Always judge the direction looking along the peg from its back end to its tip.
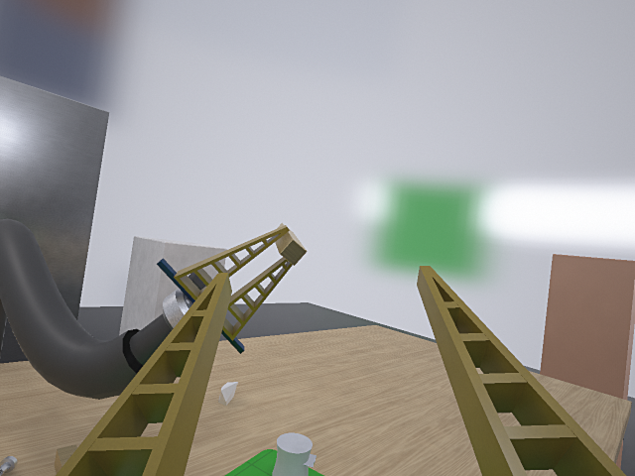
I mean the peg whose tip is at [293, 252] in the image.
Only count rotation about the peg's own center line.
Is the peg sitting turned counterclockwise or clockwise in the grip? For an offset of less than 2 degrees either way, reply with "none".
Clockwise
